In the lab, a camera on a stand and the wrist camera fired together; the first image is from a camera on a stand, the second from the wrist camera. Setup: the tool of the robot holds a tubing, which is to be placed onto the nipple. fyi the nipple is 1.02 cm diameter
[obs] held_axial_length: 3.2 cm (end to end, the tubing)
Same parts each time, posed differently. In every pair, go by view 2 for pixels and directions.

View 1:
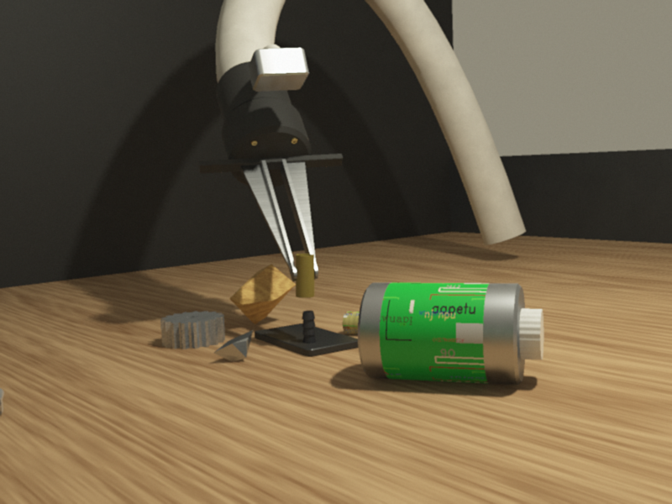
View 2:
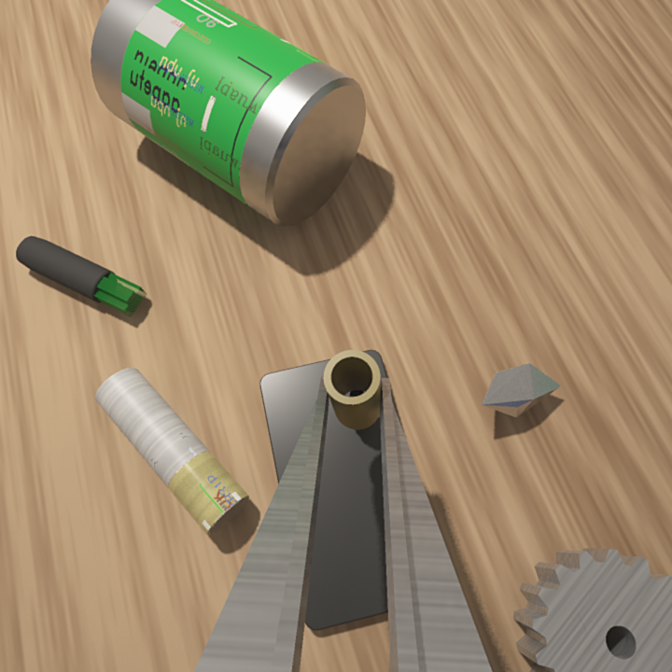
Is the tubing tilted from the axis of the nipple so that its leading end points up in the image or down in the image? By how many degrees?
0°
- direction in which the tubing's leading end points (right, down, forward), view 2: [0.08, 0.36, 0.93]

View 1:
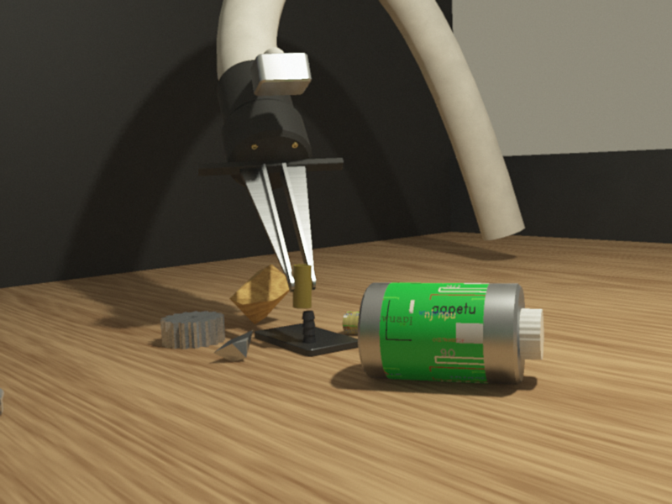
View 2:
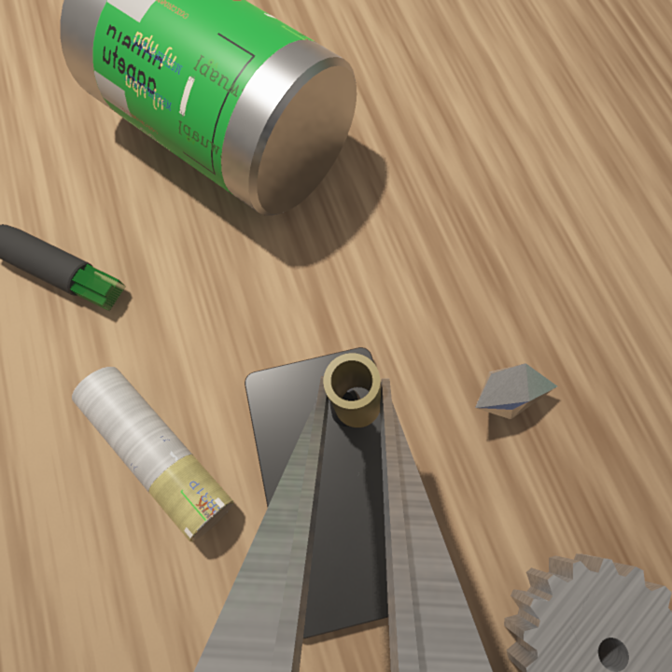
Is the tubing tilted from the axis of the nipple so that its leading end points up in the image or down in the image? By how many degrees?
0°
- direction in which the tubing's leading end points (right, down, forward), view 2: [0.09, 0.31, 0.95]

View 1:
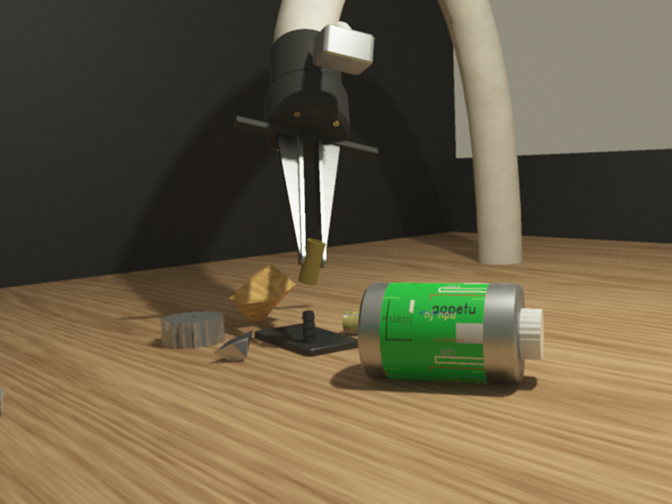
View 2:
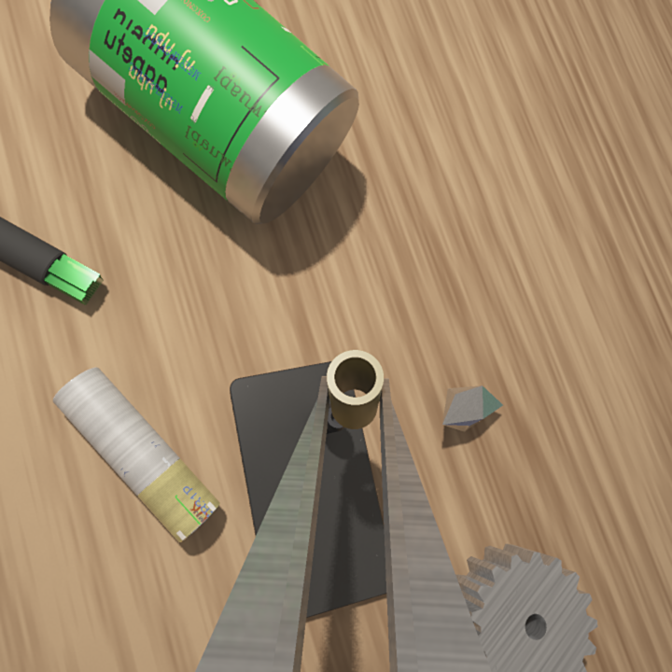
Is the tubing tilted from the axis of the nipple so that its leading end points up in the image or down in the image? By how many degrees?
down, 8°
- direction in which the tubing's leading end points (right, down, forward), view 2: [0.02, 0.36, 0.93]
